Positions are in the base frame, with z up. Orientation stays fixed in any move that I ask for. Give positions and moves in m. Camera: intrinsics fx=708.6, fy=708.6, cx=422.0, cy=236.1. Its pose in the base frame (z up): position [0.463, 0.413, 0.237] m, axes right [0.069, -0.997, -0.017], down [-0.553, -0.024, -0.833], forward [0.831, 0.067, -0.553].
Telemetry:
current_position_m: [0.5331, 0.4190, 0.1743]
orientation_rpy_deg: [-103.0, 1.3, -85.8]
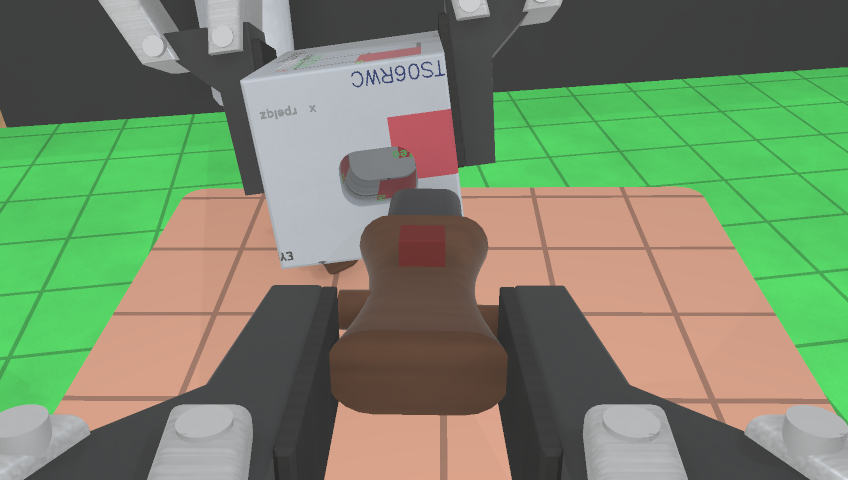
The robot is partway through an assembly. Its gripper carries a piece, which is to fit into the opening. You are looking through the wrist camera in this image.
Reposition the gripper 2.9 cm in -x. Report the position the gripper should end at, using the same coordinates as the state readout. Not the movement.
[0.5041, 0.4190, 0.1743]
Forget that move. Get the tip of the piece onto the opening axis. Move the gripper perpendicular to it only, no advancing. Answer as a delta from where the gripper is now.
[0.0007, 0.0091, 0.0062]
